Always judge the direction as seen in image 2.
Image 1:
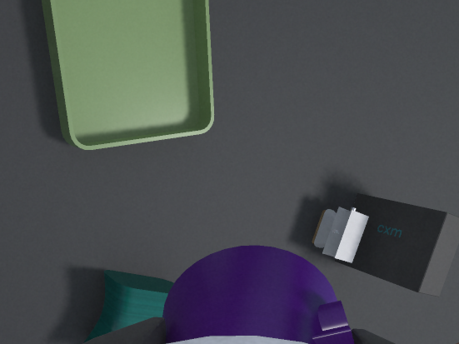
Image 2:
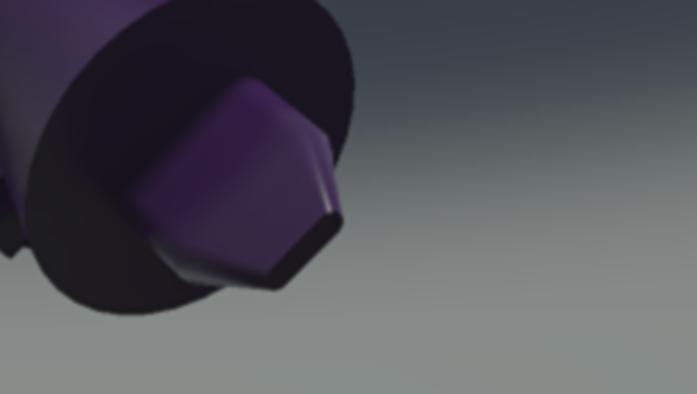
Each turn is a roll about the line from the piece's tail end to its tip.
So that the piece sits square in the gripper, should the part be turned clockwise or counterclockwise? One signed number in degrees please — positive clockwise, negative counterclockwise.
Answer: -18

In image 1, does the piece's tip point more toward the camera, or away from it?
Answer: Away

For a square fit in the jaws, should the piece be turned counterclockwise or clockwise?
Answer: Counterclockwise
